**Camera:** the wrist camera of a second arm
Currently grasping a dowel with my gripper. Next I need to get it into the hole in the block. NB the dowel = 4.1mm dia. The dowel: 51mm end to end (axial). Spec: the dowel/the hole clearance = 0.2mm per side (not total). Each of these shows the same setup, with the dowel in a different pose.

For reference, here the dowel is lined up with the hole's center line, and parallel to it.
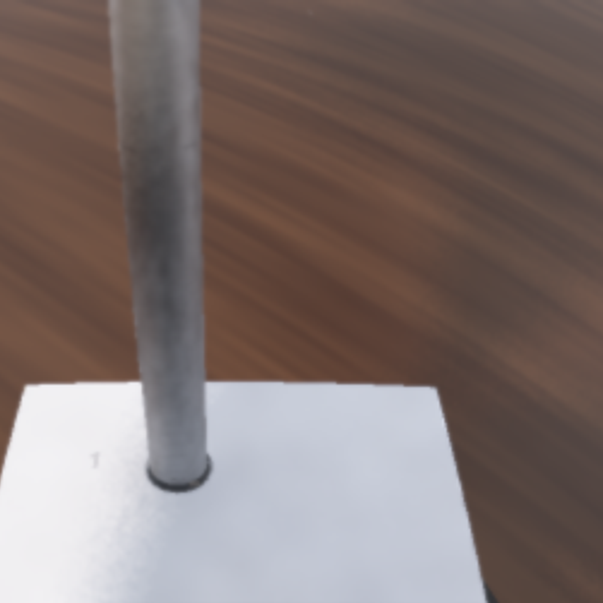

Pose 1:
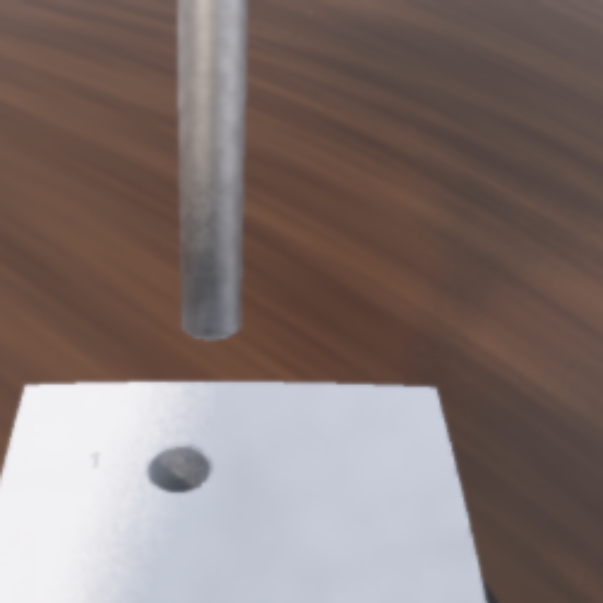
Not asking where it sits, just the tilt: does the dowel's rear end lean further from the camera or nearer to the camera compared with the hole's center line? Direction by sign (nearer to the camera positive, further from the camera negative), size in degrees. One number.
-14

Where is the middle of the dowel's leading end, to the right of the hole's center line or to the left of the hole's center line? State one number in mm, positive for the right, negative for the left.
2.7

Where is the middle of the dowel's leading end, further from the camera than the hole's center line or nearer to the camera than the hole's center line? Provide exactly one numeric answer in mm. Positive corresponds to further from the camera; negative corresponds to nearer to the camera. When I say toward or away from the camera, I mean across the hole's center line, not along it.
5.5

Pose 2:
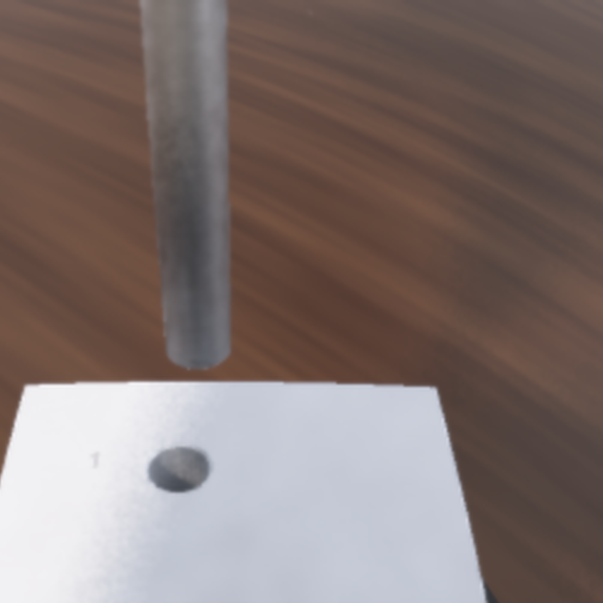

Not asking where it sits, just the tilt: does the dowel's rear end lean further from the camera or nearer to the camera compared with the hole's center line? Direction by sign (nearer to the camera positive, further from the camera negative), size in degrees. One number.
-3

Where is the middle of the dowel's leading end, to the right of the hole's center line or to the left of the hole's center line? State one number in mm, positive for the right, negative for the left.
1.7

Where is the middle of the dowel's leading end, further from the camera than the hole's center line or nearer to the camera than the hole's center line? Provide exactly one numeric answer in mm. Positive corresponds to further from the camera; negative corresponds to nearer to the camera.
1.1
